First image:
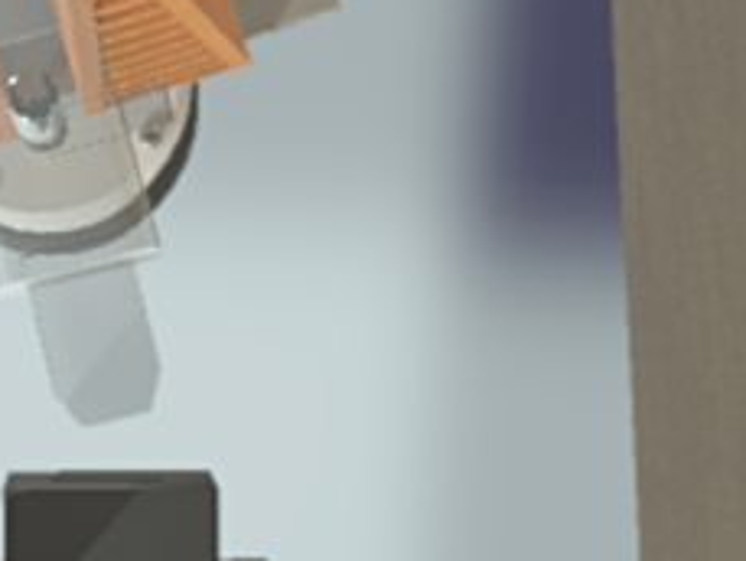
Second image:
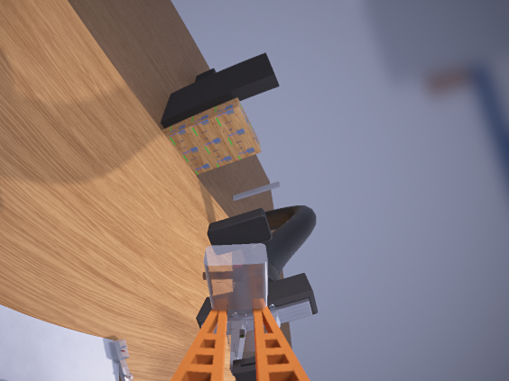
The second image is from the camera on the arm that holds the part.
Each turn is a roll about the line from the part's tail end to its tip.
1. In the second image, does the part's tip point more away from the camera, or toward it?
Away
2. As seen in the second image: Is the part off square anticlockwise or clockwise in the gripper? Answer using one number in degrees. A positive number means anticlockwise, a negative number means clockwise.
0
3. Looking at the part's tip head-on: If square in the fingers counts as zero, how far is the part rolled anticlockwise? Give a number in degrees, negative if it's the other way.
0
